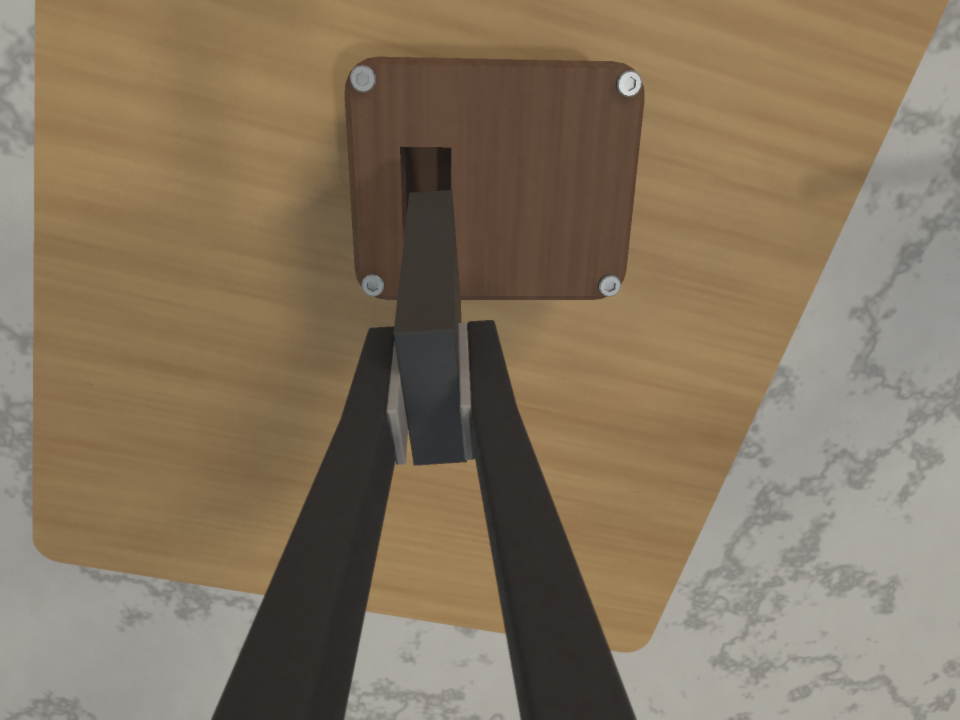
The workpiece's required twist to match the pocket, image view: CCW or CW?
CW
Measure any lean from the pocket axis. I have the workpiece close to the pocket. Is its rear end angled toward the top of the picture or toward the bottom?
Bottom
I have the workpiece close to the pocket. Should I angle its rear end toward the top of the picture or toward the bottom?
Top
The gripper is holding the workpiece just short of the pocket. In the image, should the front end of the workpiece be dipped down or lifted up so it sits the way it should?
down
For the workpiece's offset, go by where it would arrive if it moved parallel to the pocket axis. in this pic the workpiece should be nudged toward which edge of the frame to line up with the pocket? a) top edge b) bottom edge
a
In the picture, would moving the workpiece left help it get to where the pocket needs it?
Yes
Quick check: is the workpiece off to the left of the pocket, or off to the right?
It's off to the right.
